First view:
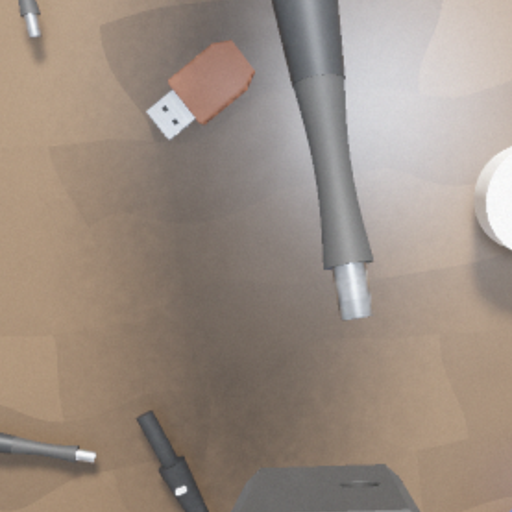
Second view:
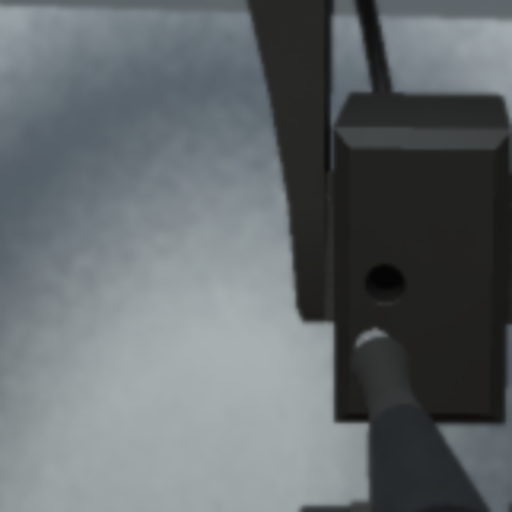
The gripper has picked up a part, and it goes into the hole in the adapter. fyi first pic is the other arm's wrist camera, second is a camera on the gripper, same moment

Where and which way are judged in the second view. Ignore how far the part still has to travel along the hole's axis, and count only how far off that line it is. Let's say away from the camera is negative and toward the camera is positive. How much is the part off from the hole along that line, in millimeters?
-1.9 mm
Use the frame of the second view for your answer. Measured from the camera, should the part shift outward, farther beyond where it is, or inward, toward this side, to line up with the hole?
Inward
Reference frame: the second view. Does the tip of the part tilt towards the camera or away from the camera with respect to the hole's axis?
away
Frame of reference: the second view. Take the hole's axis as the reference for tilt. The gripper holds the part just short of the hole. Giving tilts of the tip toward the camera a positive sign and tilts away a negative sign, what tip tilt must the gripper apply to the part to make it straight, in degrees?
+2°
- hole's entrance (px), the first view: (359, 484)
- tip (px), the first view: (357, 318)
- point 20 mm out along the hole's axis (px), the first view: (355, 326)
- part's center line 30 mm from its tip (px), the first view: (318, 83)
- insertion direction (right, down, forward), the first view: [0.03, 1.00, 0.05]
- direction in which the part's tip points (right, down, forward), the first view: [0.16, 0.98, 0.06]
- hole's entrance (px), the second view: (385, 284)
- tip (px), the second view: (374, 347)
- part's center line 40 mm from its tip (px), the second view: (414, 476)
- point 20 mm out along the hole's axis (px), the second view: (377, 329)
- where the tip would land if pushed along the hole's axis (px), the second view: (382, 298)
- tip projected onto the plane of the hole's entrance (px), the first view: (361, 481)
